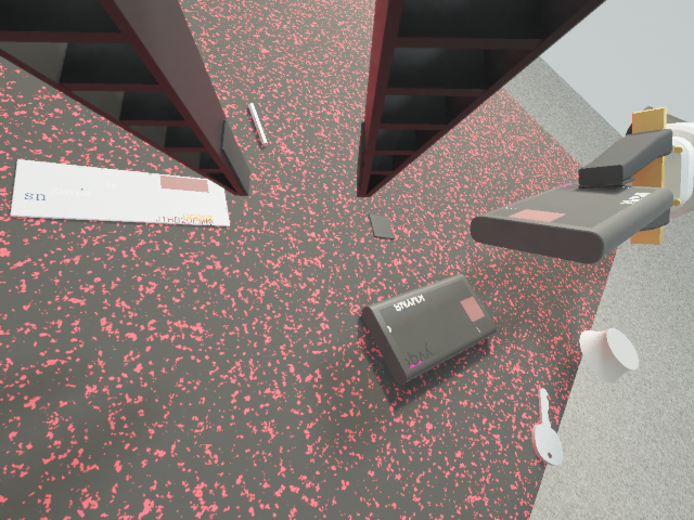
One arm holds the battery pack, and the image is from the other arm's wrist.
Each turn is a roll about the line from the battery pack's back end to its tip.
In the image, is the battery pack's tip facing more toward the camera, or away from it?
toward
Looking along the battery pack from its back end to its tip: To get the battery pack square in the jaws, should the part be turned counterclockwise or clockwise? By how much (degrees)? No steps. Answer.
8.3° clockwise
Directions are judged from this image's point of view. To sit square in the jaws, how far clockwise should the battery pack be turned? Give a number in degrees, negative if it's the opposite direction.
-8.3
